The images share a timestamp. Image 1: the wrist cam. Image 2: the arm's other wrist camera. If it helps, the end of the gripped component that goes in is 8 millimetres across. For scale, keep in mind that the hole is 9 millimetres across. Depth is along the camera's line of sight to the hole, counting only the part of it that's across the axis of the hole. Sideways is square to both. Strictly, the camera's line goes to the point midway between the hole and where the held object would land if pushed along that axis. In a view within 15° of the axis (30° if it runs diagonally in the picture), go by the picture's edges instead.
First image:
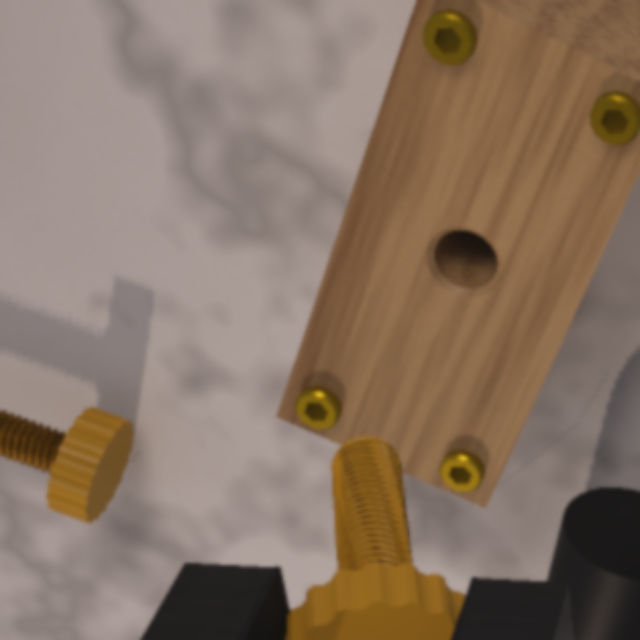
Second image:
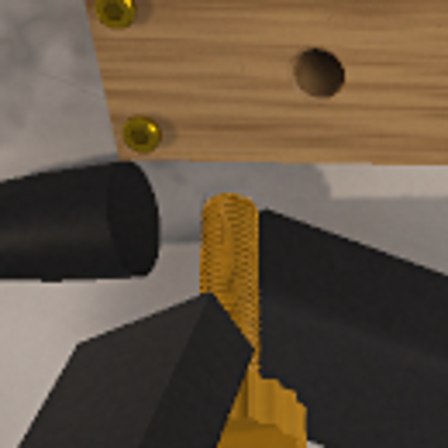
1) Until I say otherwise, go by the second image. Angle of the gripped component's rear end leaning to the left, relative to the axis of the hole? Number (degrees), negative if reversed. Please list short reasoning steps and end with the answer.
Tip at (230, 211)
30 mm back along its center line: (228, 379)
If it were straight, that would be at (163, 329)
The difference has a component of 81.0 px to the right
At about 8.2 px/mm, that's 81.0 / 8.2 = 9.9 mm
Its rear end leans asin(9.9 / 30) = 19° that way, so its tip points to the left
Answer: -19
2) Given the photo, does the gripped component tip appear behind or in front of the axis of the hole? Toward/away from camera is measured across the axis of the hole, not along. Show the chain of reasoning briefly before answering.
The second image: tip at (230, 211), hole at (318, 75)
The first image: tip at (366, 464), hole at (464, 262)
Let g be the gap along the axis, d the offset away from the second image's camera, and s the offset to the right in the second image
s ≈ -1.6 mm
In the second image it looks 22.7 mm out along the axis: 0.45 g + 0.89 d + 0.01 s = 22.7
In the first image it looks 1.5 mm across the axis (right is positive): 0.89 d + 0.45 s = 1.5
Solving: g = 45.5 mm, d = 2.5 mm
Answer: behind
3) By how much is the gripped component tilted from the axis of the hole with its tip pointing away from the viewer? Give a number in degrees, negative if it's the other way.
-8
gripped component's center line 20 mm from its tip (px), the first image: (374, 556)
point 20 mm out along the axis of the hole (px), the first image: (424, 334)
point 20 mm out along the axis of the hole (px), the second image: (290, 126)
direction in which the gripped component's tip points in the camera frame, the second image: [-0.13, -0.77, 0.62]
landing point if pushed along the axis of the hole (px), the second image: (303, 82)
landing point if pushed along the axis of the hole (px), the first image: (466, 281)
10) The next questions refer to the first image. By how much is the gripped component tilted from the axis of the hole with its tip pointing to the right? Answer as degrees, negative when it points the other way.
-15
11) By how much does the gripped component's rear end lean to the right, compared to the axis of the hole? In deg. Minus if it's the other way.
+15
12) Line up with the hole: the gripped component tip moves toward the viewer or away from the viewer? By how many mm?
2.5 mm toward
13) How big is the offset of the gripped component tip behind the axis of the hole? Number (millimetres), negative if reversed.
+2.5
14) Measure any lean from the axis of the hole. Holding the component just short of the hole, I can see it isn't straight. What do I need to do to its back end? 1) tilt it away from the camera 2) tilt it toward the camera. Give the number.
1
